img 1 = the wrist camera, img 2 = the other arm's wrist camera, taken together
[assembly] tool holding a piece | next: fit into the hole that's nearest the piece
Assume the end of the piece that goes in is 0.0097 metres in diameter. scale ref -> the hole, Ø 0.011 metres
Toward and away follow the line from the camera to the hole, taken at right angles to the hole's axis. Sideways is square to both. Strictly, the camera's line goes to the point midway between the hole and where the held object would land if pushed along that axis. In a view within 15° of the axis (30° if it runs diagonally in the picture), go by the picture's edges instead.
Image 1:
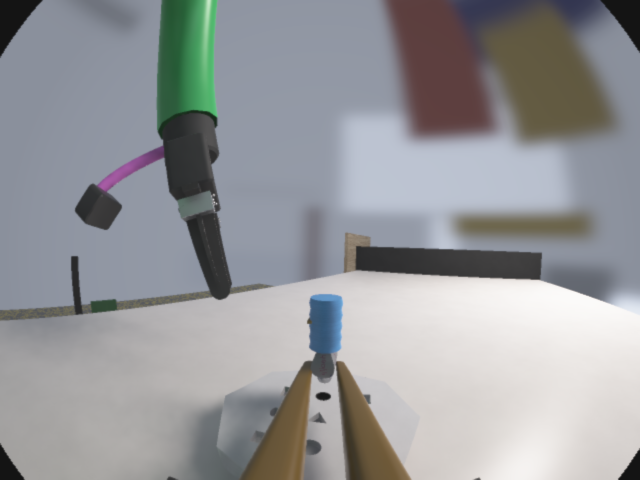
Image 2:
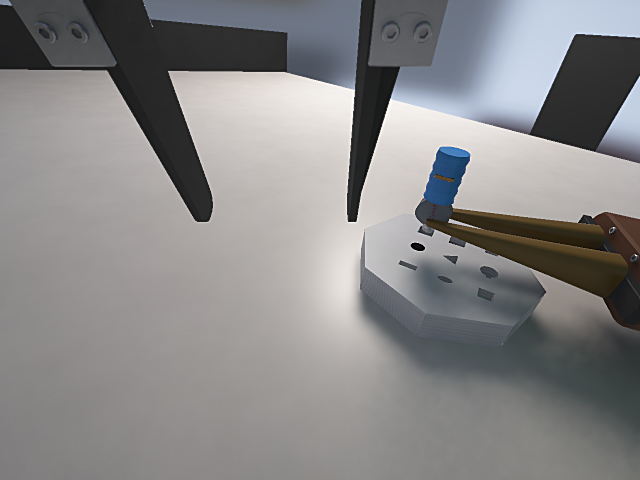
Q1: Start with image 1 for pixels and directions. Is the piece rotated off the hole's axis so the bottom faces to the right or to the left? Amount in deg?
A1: right, 1 degree

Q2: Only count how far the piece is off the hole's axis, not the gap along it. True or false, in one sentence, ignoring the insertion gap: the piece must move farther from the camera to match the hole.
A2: True, it must move farther from the camera.

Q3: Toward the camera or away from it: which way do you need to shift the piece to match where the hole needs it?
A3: Away
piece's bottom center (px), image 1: (324, 380)
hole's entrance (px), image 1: (323, 396)
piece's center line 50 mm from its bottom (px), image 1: (325, 315)
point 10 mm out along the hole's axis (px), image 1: (323, 385)
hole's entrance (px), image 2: (417, 246)
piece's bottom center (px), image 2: (427, 229)
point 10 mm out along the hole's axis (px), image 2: (421, 236)
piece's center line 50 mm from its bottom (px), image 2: (448, 169)
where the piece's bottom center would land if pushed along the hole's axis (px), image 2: (421, 247)
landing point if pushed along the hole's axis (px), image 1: (323, 398)

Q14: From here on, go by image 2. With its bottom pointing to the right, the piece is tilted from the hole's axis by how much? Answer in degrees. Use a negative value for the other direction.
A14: -1
